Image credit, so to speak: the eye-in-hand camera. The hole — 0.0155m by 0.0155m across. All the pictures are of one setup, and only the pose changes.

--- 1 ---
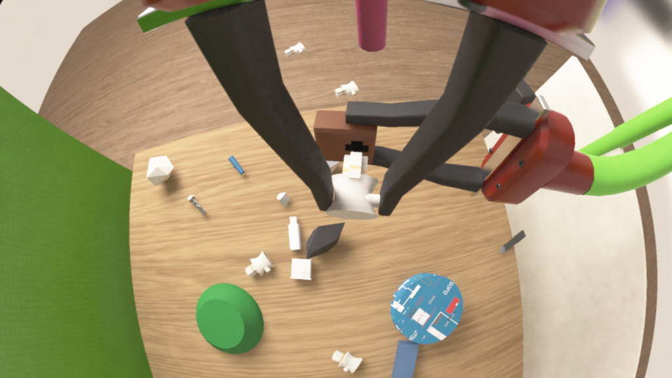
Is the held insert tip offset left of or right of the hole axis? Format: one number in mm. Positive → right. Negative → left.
0
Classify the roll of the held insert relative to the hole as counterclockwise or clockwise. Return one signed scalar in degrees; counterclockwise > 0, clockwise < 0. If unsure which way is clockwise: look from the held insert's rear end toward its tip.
0
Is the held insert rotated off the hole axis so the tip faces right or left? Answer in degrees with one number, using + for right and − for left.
0
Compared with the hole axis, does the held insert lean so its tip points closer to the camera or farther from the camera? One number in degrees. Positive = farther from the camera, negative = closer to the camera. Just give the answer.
0
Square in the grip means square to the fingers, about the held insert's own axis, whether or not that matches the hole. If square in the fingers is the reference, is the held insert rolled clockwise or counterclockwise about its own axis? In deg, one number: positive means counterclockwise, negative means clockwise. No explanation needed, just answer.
0
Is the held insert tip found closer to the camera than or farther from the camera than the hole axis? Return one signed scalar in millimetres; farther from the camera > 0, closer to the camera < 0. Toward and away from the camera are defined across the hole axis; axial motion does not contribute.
0
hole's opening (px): [356, 148]
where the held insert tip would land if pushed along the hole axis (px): [356, 148]
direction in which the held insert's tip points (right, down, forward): [0.10, -0.90, 0.43]

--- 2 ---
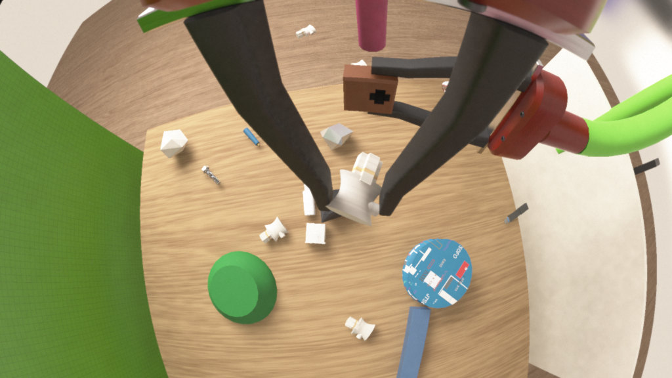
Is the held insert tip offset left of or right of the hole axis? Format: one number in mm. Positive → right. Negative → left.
-5
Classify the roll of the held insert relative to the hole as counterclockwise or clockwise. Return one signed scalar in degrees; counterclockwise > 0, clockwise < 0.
-21
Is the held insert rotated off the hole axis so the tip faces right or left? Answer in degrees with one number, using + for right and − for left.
16
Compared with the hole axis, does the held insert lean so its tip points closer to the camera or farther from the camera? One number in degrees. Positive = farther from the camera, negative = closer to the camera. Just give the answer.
-6
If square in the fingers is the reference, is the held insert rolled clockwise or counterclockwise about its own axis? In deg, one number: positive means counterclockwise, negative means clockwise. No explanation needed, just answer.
-20
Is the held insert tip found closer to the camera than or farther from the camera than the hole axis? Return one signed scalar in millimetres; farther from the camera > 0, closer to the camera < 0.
-1
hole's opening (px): [379, 97]
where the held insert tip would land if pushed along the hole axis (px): [372, 96]
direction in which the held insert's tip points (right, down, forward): [0.36, -0.90, 0.25]

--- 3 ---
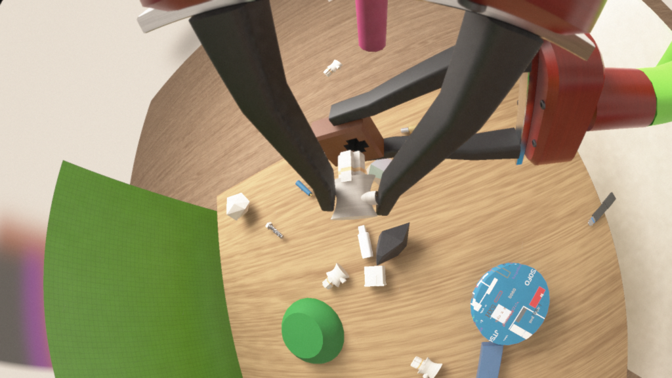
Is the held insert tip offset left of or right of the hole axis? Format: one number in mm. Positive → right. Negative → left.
-3
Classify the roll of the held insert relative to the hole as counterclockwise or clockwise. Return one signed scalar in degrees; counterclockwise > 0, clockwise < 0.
2
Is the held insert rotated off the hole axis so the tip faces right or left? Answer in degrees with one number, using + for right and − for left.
-7
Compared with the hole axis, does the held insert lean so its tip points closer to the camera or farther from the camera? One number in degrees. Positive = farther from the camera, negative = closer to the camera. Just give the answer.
-13
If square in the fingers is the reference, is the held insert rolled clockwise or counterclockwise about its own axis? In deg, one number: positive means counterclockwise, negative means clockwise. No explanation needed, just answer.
28
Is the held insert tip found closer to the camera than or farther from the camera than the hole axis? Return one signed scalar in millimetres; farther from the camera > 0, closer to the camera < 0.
-4
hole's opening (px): [356, 146]
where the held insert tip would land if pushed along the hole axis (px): [352, 141]
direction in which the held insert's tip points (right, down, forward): [-0.02, -0.98, 0.22]

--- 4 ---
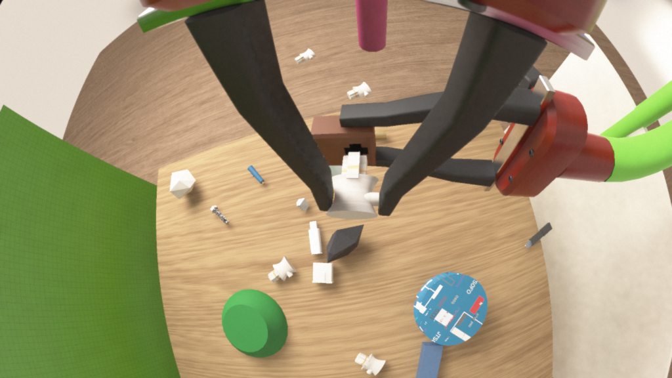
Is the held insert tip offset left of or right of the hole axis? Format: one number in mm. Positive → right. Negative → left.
0
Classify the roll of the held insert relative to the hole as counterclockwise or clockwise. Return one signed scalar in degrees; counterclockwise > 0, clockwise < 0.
0
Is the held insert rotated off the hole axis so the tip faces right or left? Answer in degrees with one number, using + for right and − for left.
0
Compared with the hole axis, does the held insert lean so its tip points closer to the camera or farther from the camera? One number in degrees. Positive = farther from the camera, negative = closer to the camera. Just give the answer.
0
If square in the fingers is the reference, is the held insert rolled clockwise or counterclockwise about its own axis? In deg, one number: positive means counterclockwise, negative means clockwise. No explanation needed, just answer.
8
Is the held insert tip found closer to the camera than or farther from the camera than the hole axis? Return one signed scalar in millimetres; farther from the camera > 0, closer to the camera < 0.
0
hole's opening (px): [356, 150]
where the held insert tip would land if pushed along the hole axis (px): [356, 150]
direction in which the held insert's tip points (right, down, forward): [0.09, -0.90, 0.42]
